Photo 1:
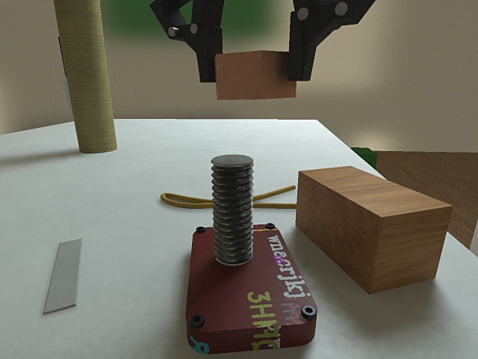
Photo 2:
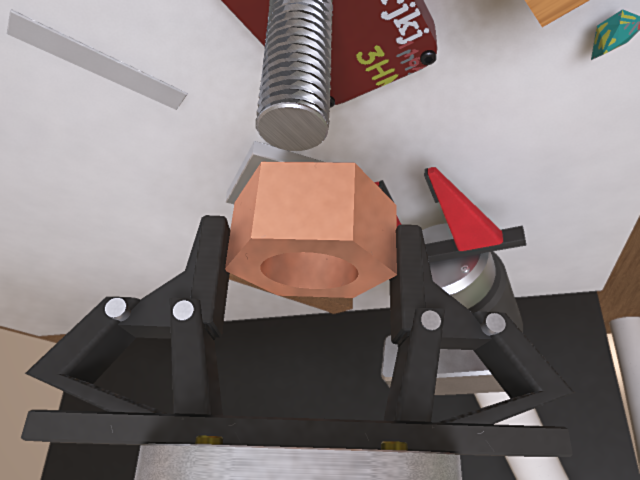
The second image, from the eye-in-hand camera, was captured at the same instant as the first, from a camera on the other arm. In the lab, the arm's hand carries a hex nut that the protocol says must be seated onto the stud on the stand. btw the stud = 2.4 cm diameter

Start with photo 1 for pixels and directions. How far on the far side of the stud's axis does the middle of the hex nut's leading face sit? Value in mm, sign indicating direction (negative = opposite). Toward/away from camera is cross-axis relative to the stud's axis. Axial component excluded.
4.1
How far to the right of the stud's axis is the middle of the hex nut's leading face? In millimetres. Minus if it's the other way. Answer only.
11.6
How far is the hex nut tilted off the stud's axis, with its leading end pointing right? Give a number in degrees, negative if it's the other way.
1
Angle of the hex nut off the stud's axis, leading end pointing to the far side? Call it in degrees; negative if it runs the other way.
-1
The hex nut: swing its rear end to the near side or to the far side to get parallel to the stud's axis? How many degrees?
Near side, 1 degree
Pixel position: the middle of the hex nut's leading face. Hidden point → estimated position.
(253, 98)
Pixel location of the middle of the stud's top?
(232, 159)
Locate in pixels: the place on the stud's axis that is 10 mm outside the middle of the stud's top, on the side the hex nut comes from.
(232, 140)
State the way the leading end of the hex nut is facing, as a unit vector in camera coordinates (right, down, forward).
[0.03, 0.95, 0.30]
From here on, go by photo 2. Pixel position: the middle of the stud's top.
(292, 130)
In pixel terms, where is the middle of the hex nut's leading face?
(314, 202)
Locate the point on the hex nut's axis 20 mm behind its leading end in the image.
(309, 270)
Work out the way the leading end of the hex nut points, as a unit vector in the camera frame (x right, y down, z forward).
[0.05, -0.90, 0.42]
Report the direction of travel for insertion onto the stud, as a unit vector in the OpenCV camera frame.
[0.03, -0.91, 0.42]
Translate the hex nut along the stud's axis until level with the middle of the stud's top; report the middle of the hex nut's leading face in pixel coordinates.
(318, 112)
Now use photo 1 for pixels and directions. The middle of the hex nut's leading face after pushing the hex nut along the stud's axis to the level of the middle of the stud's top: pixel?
(253, 157)
